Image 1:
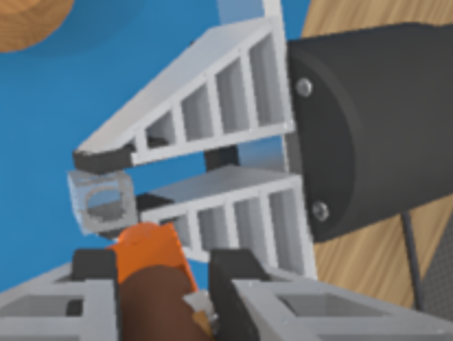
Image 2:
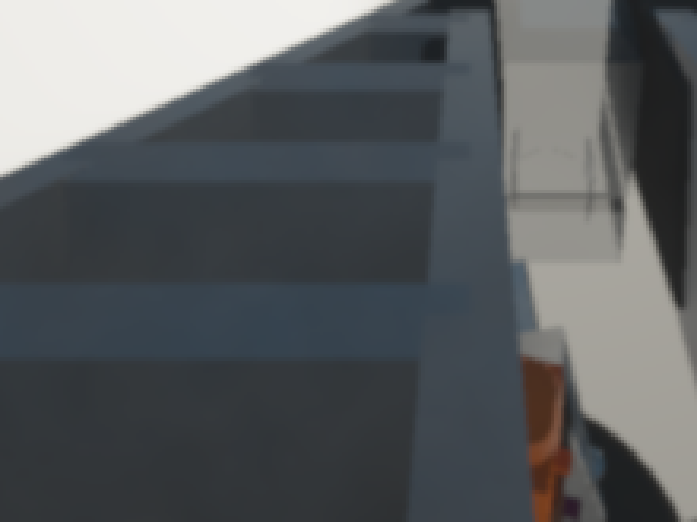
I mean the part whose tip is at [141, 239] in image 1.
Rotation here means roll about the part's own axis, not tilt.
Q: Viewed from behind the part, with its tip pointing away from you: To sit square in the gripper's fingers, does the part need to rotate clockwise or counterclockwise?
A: Clockwise

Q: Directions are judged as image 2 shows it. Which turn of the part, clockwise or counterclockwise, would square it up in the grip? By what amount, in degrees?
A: 21.6 deg counterclockwise

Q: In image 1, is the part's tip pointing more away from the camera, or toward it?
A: Away
